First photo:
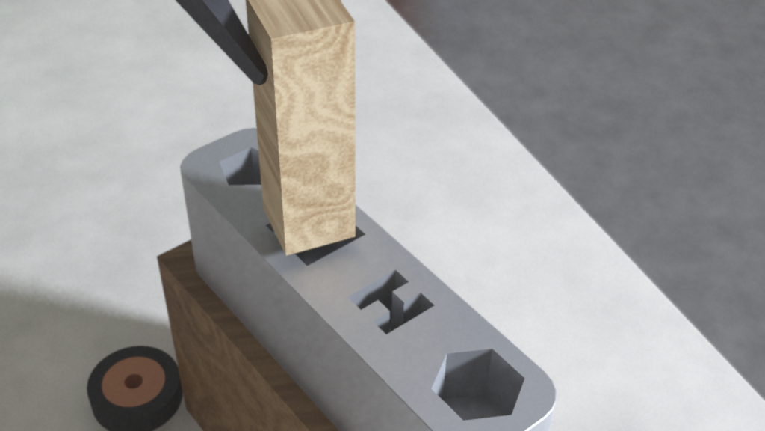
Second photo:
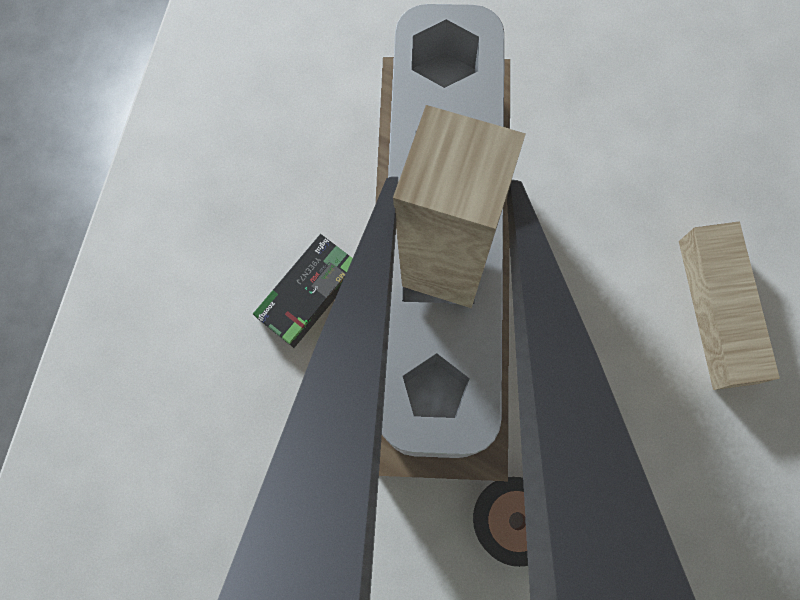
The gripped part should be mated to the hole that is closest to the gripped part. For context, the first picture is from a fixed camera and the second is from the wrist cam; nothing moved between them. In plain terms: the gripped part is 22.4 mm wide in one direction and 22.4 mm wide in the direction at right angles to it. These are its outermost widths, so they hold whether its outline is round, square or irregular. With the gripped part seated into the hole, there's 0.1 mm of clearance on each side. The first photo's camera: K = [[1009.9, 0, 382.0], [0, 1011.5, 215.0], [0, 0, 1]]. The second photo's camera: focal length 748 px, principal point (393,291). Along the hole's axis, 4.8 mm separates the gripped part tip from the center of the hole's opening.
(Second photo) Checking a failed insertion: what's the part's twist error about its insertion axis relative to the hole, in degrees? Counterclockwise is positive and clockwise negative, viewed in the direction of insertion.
-16.1°
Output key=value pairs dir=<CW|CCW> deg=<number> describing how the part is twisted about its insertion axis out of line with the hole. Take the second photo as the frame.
dir=CW deg=16.1
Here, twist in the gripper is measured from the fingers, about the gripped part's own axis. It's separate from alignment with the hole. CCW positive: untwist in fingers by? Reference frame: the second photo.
+16.1°
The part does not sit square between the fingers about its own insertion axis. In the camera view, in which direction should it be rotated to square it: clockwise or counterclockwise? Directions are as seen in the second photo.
Counterclockwise
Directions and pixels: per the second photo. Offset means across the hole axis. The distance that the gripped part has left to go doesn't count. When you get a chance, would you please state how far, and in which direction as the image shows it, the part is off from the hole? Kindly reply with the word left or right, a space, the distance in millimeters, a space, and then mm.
right 2.5 mm
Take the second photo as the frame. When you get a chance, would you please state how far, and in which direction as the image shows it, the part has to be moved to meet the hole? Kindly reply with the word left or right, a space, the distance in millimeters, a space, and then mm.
left 2.5 mm
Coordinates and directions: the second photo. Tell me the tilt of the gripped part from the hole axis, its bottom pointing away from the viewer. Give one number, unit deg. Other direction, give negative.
0.0
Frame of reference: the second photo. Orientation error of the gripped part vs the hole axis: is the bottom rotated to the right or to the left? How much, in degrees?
0.0°
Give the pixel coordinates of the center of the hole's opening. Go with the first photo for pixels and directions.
(315,229)
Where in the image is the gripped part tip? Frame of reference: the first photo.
(308,222)
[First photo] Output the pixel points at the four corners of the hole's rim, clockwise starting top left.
(265,225), (323,196), (365,234), (307,266)
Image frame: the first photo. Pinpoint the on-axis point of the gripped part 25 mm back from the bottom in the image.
(306,160)
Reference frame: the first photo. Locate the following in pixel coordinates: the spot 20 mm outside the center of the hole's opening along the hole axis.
(313,182)
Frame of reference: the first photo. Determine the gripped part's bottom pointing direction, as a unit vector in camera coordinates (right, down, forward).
[-0.02, 0.73, 0.69]
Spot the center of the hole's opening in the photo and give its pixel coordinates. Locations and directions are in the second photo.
(439,268)
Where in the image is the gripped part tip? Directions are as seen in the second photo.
(447,264)
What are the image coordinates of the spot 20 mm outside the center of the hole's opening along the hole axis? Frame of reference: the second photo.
(440,249)
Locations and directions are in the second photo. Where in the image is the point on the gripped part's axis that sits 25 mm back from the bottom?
(450,239)
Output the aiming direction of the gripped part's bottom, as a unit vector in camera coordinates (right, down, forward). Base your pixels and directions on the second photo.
[0.04, 0.24, 0.97]
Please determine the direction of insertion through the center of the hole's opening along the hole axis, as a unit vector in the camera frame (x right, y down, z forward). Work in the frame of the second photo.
[0.04, 0.24, 0.97]
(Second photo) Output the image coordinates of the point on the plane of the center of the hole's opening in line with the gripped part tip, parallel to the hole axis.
(446,268)
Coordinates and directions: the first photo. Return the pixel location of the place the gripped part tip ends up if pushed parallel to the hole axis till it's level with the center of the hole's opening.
(309,233)
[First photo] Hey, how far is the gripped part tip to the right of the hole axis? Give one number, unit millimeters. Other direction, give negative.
-2.0
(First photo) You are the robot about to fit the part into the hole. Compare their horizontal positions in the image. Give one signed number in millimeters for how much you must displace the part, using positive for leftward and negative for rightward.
-2.0 mm
